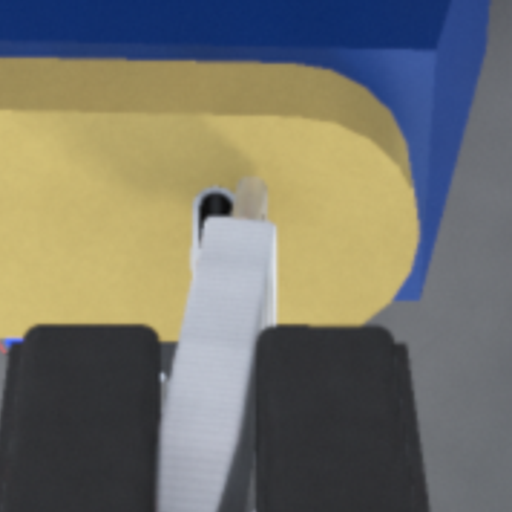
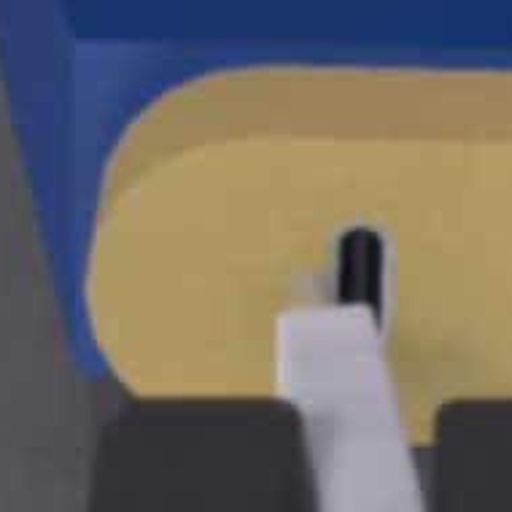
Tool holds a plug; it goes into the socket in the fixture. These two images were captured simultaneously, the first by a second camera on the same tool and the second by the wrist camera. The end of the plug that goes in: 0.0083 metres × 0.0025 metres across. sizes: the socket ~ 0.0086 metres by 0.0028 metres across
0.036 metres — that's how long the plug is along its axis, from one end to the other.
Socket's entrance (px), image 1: x=215, y=236
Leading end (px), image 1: x=252, y=215
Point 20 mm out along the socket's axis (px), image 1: x=215, y=396
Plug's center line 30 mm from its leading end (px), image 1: x=198, y=494
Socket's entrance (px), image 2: x=359, y=286
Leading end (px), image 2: x=309, y=326
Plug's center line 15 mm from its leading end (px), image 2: x=342, y=464
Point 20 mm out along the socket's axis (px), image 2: x=358, y=501
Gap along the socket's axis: 0.06 cm
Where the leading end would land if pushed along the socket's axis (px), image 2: x=310, y=320
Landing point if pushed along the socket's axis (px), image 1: x=252, y=211
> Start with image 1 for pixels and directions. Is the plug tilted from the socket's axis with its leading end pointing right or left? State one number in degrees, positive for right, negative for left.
8
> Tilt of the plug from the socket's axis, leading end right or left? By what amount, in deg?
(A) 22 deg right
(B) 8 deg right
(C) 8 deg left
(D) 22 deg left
B
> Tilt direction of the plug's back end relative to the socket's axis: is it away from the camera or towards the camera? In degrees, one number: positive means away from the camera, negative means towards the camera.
5
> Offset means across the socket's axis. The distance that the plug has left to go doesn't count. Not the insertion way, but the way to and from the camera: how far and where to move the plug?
2.4 mm farther from the camera
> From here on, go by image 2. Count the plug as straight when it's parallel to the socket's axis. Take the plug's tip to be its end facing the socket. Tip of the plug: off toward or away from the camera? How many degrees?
Away, 5°
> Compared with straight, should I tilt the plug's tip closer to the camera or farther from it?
Closer to the camera.
